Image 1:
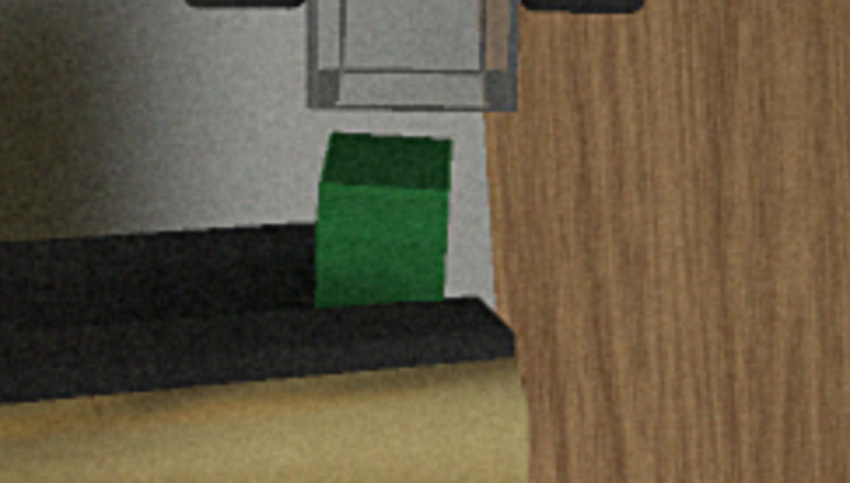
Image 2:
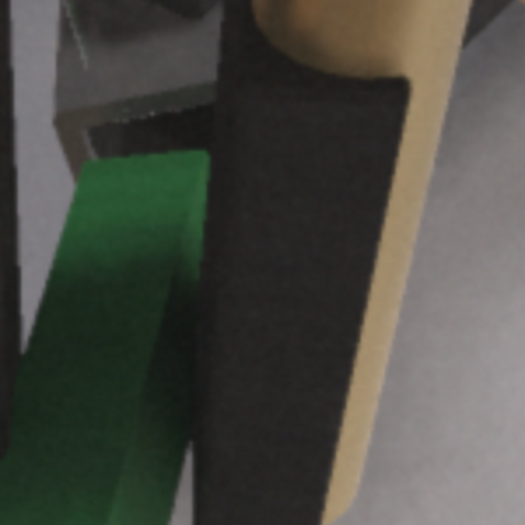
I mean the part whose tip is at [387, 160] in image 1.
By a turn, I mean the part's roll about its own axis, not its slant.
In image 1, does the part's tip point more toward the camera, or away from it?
toward

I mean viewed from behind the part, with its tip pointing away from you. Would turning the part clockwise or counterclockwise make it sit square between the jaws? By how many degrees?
19° clockwise
